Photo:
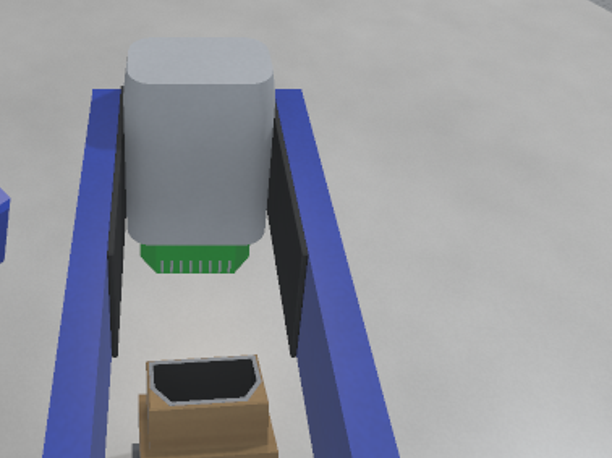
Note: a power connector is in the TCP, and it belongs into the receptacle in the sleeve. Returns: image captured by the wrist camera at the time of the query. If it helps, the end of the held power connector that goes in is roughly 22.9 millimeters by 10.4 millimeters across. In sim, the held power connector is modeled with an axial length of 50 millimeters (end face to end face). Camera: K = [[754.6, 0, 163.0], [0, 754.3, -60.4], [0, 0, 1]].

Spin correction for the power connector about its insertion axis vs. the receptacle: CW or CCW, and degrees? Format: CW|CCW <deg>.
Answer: CCW 4
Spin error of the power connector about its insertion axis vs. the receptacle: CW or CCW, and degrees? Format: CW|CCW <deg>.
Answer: CW 4
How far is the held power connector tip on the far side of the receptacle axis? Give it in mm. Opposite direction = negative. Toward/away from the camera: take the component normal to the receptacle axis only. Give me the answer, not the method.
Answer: -4
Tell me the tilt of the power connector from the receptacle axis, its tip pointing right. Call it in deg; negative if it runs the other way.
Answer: -1
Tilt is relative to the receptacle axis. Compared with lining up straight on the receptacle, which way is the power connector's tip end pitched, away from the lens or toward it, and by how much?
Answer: Away from the lens, 12°
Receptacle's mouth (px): (205, 380)
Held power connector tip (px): (194, 253)
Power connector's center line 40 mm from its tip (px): (198, 101)
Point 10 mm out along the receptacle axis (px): (205, 343)
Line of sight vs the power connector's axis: 42°
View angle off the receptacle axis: 46°
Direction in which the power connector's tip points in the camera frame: [0.00, 0.90, 0.44]
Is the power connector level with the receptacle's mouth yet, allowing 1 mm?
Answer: No
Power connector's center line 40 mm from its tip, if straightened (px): (194, 78)
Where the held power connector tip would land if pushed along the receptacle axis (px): (194, 394)
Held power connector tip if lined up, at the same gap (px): (205, 242)
